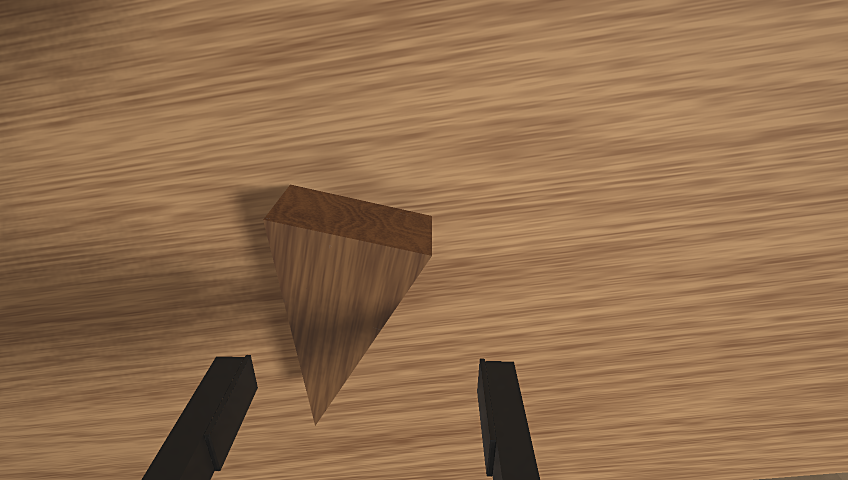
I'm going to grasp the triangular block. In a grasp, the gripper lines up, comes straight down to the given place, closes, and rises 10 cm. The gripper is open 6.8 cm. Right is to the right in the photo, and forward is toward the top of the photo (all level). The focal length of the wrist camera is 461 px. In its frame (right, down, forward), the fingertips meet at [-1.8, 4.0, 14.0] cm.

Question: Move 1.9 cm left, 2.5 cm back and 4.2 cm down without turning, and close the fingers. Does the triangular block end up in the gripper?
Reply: Yes

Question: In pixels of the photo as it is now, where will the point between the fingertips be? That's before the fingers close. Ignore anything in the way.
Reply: [336, 345]

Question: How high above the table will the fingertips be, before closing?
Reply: 2.2 cm

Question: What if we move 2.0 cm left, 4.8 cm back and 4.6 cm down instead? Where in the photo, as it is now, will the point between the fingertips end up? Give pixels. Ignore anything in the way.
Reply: [341, 380]

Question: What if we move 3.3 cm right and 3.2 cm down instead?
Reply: [467, 311]

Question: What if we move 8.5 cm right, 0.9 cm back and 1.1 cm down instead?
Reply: [626, 372]

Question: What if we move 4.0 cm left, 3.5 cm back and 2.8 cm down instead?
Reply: [279, 388]

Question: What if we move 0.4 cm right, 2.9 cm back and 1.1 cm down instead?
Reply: [386, 411]

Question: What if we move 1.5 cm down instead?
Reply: [371, 341]

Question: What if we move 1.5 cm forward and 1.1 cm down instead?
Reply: [367, 311]
